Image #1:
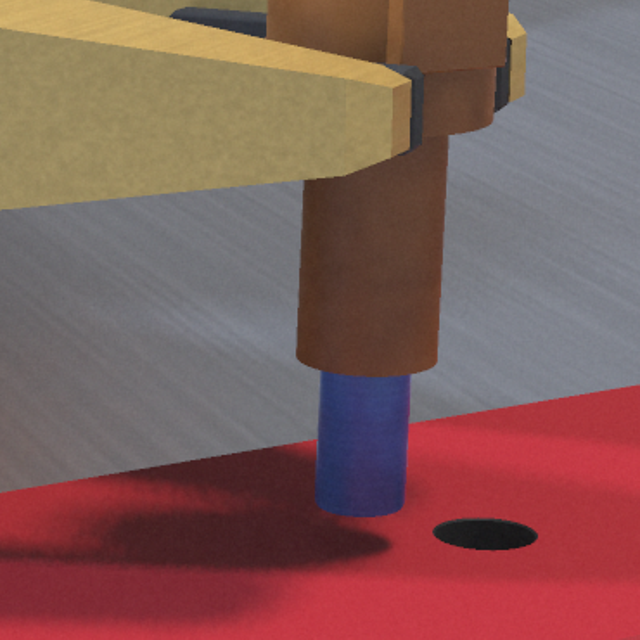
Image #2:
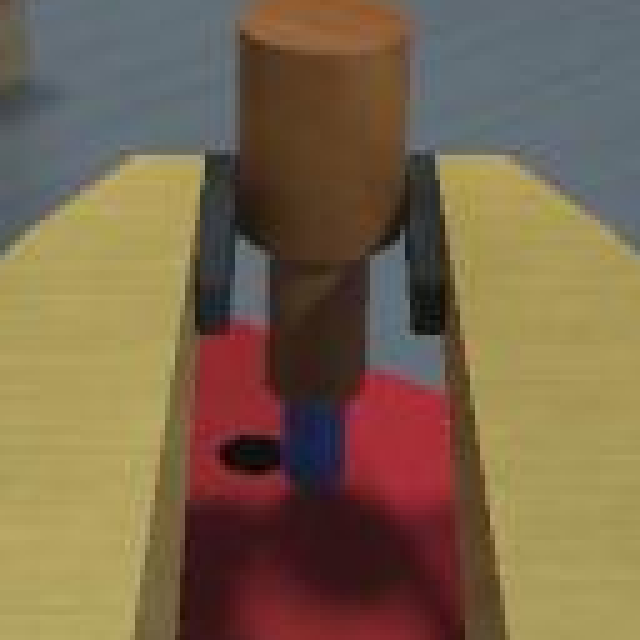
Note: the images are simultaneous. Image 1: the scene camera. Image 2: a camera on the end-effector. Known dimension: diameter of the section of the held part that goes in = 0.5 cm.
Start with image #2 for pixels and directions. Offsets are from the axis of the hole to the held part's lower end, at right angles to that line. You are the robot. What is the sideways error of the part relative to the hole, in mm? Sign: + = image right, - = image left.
+5 mm

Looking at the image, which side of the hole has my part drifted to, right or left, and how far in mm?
Right, 5 mm
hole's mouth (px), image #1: (485, 533)
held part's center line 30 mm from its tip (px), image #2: (322, 123)
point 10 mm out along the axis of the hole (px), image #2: (255, 348)
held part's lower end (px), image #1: (359, 504)
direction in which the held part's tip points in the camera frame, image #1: [-0.07, 0.98, 0.21]

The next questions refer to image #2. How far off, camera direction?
6 mm too close to the camera.

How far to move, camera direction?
6 mm away from the camera.
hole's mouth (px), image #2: (254, 454)
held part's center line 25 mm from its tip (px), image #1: (381, 57)
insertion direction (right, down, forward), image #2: [-0.02, 0.89, 0.46]
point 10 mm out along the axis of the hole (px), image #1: (495, 361)
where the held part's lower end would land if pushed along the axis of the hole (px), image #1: (357, 543)
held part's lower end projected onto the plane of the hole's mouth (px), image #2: (312, 496)
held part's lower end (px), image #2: (313, 472)
